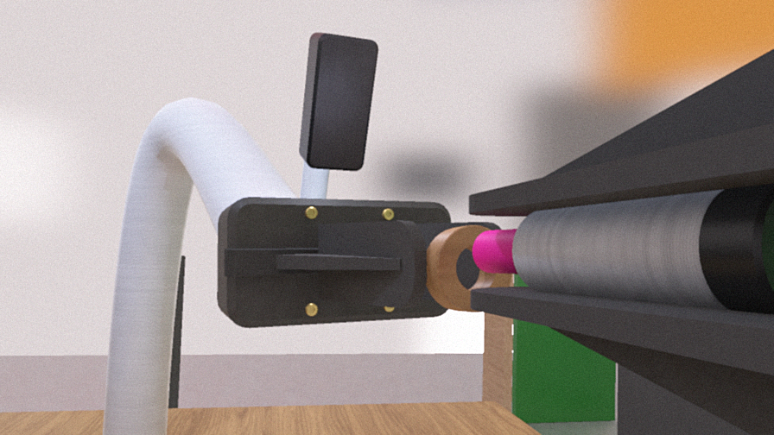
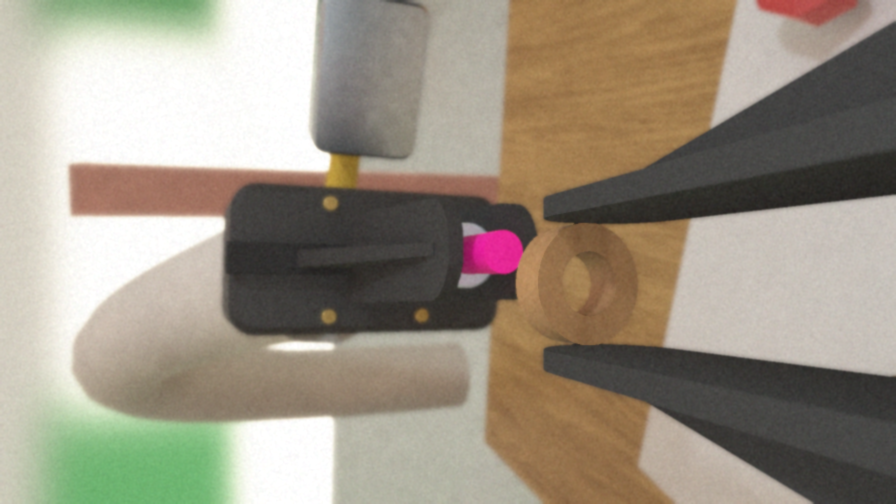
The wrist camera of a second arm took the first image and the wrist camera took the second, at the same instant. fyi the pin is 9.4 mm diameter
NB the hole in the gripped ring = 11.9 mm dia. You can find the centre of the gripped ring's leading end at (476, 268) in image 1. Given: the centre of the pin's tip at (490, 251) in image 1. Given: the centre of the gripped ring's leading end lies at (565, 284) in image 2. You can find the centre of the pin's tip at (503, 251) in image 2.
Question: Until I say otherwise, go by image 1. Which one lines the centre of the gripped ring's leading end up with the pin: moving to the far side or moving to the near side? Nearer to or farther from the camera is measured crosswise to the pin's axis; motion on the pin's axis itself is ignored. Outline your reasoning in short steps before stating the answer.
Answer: Image 1: leading end at (476, 268), pin at (490, 251)
Image 2: leading end at (565, 284), pin at (503, 251)
Let g be the gap along the axis, d the offset away from image 1's camera, and s the offset downward in image 1
s ≈ 4.1 mm
In image 1 it looks 3.8 mm out along the axis: 0.54 g - 0.84 d + 0.03 s = 3.8
In image 2 it looks 7.3 mm across the axis (down is positive): 1.0 d + 0.08 s = 7.3
Solving: g = 17.7 mm, d = 7.0 mm
So: near side

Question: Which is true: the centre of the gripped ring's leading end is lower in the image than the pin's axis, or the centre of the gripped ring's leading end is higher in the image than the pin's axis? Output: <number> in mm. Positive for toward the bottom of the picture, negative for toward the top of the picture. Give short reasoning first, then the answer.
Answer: Leading end at (476, 268), pin at (490, 251)
Gap along the axis ≈ 17.7 mm
Pushed straight on, it lands at (517, 270)
Its miss has a component of 18.2 px toward the bottom of the picture
Scale that way ≈ 4.48 px/mm
Offset = 18.2 / 4.48 = 4.1 mm
So: 4.1

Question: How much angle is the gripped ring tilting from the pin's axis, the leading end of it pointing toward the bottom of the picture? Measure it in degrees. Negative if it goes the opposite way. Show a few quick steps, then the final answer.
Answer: Leading end at (476, 268)
10 mm back along its center line: (456, 269)
If it were straight, that would be at (456, 267)
The difference has a component of 1.6 px toward the bottom of the picture
At about 3.7 px/mm, that's 1.6 / 3.7 = 0.4 mm
Its rear end leans asin(0.4 / 10) = 2° that way, so its leading end points toward the top of the picture
So: -2
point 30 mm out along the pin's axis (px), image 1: (430, 252)
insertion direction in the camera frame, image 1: [0.38, -0.06, -0.92]
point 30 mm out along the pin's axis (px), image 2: (582, 244)
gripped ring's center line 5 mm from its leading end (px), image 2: (580, 283)
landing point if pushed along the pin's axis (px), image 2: (521, 283)

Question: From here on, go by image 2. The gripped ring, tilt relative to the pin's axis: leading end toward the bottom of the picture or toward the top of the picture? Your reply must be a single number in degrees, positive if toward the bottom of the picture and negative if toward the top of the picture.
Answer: 1
